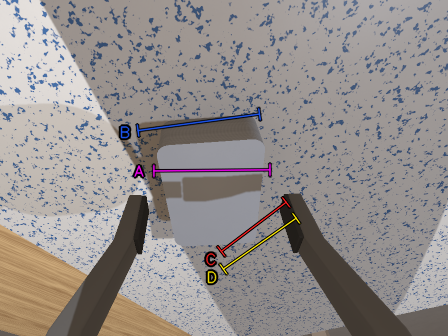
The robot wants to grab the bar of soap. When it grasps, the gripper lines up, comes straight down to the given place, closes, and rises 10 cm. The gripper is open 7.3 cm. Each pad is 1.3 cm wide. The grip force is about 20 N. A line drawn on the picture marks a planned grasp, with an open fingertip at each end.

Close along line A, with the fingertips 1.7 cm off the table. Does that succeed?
Yes.
